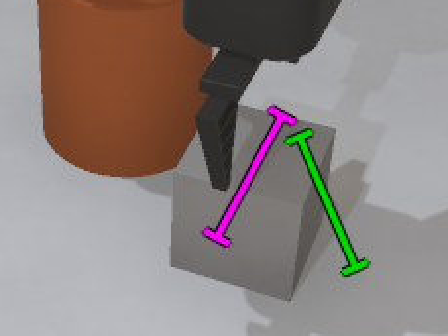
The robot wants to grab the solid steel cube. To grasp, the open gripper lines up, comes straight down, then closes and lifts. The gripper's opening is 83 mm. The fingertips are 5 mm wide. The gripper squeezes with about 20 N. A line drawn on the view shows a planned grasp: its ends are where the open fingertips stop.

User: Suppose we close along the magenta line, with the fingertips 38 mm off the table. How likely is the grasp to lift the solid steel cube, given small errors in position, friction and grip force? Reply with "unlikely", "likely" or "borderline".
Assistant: likely
